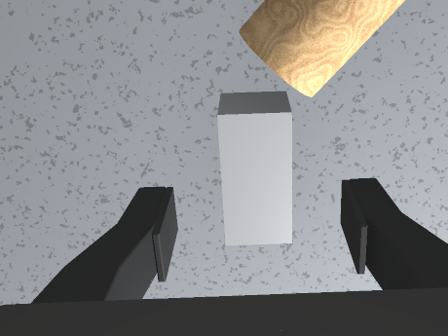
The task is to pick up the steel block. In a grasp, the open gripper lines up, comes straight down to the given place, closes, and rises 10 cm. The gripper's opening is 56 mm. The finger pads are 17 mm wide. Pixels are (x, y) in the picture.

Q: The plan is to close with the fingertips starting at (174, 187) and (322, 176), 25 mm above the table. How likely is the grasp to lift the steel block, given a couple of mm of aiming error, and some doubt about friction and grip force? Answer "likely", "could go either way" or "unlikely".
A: could go either way
